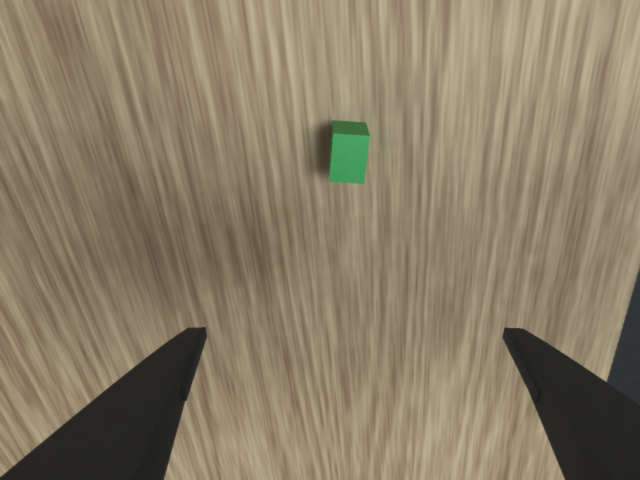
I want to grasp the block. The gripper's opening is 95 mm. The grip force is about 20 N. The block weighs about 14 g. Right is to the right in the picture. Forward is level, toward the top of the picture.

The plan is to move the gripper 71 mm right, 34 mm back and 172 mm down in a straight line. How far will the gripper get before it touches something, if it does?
About 179 mm
